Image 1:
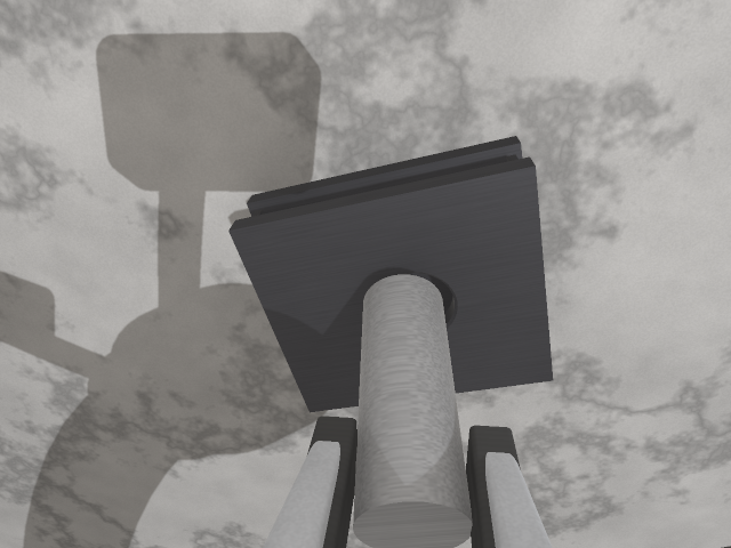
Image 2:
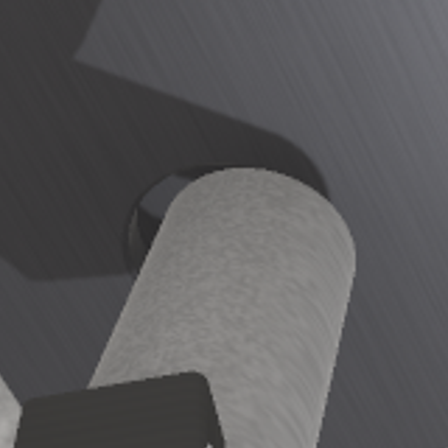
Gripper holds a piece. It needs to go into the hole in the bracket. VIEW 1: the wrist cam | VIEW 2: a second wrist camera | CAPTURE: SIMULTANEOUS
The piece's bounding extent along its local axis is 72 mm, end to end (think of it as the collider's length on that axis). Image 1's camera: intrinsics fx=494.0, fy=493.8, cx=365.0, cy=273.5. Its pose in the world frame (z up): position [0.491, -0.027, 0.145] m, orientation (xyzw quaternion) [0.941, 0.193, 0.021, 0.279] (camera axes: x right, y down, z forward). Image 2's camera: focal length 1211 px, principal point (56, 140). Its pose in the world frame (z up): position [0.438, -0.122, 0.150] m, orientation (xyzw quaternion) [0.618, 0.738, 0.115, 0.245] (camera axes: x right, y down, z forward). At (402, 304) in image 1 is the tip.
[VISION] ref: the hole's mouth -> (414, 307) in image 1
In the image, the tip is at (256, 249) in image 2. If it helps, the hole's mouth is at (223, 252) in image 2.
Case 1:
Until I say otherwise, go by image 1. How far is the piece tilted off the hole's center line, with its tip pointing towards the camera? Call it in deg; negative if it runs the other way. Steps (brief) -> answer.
Tip at (402, 304)
50 mm back along its center line: (408, 439)
If it were straight, that would be at (401, 423)
The difference has a component of 17.6 px farther from the camera
At about 2.7 px/mm, that's 17.6 / 2.7 = 6.5 mm
Its rear end leans asin(6.5 / 50) = 7° that way, so its tip points closer to the camera
Final answer: +7
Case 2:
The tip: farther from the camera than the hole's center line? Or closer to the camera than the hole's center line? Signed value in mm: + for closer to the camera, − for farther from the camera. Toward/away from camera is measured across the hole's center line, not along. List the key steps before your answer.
Image 1: tip at (402, 304), hole at (414, 307)
Image 2: tip at (256, 249), hole at (223, 252)
Let g be the gap along the axis, d the offset away from image 1's camera, and s the offset to the right in image 1
s ≈ -4.1 mm
In image 1 it looks -1.1 mm out along the axis: 0.59 g + 0.81 d + 0.02 s = -1.1
In image 2 it looks 4.4 mm across the axis (right is positive): -0.92 d + 0.39 s = 4.4
Solving: g = 7.2 mm, d = -6.5 mm
Final answer: +6.5
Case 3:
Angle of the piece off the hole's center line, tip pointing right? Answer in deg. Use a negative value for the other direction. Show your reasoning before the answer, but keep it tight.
Tip at (402, 304)
50 mm back along its center line: (408, 439)
If it were straight, that would be at (401, 423)
The difference has a component of 6.5 px right
At about 4.01 px/mm, that's 6.5 / 4.01 = 1.6 mm
Its rear end leans asin(1.6 / 50) = 2° that way, so its tip points left
Final answer: -2
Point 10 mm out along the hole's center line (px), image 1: (415, 325)
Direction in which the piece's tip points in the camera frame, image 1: [0.03, -0.64, 0.77]
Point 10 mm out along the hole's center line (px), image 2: (215, 292)
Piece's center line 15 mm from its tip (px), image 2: (233, 320)
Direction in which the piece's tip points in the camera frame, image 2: [0.33, -0.52, 0.79]
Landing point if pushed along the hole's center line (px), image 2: (260, 221)
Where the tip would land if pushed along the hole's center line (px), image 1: (402, 292)
